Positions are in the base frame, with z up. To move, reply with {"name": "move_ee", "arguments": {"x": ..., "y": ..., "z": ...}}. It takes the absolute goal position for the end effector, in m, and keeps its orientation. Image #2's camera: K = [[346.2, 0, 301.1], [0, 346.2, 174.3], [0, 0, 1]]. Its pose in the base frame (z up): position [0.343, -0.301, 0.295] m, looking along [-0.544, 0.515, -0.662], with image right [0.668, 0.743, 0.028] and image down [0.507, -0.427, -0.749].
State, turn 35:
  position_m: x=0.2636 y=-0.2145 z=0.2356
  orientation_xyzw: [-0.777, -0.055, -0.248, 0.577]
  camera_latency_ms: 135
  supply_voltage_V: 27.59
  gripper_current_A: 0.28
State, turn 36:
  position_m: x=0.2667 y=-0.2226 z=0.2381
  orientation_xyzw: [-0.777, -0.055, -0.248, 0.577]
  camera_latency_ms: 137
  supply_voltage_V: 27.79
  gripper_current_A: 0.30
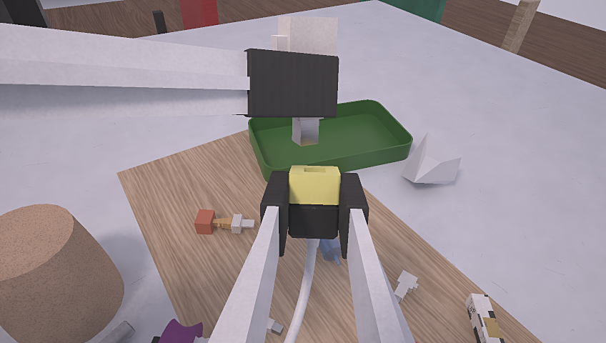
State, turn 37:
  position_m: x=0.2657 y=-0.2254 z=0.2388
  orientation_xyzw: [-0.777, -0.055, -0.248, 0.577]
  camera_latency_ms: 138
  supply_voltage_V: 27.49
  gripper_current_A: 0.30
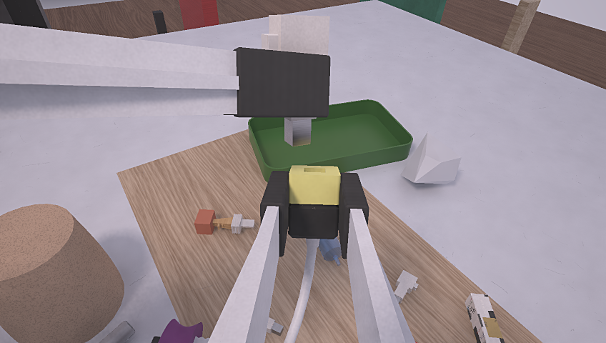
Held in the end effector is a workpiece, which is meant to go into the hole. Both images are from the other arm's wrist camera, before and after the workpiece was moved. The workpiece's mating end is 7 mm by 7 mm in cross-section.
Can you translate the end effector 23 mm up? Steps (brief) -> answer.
Now at x=0.2657 y=-0.2254 z=0.2388
Move by x=0.0000 y=0.0000 z=0.0230
x: 0.2657 + 0.0000 = 0.2657
y: -0.2254 + 0.0000 = -0.2254
z: 0.2388 + 0.0230 = 0.2618
=> {"name": "move_ee", "arguments": {"x": 0.2657, "y": -0.2254, "z": 0.2618}}

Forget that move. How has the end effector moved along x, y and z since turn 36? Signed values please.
x=-0.0010 y=-0.0028 z=0.0007

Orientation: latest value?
[-0.777, -0.055, -0.248, 0.577]
